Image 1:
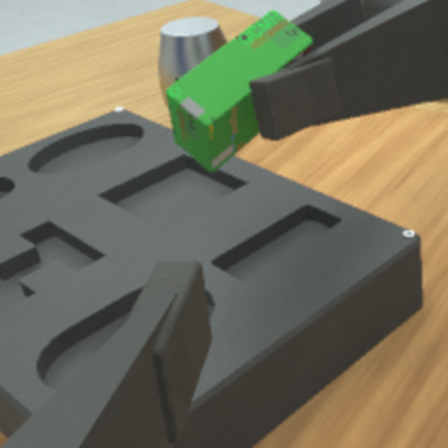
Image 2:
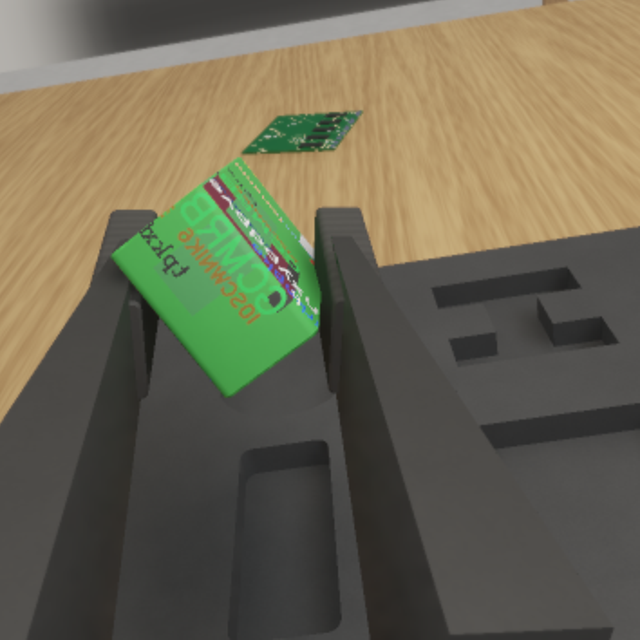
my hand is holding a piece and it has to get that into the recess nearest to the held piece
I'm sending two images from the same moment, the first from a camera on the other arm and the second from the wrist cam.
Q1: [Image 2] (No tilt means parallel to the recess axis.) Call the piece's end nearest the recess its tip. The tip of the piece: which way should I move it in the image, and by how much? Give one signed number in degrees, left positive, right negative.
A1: 26°
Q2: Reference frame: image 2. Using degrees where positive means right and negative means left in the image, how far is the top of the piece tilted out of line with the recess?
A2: -26°
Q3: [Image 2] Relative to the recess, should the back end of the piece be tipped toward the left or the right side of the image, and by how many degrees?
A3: Toward the right side, 26 degrees
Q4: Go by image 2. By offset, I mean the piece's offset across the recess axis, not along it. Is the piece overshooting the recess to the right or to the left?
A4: right
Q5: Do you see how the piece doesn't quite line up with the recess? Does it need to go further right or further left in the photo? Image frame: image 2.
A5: It needs to go further left.
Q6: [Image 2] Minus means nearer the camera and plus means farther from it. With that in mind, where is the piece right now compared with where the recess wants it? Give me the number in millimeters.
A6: -1.7 mm
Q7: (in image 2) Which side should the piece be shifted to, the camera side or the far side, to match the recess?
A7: The far side, 1.7 mm.
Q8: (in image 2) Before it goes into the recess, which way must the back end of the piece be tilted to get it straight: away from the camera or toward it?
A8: The back end must be tilted 20° toward the camera.
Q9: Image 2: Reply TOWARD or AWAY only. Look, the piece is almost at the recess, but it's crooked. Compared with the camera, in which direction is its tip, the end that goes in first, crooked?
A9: TOWARD
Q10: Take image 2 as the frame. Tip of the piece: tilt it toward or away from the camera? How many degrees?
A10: Away, 20°
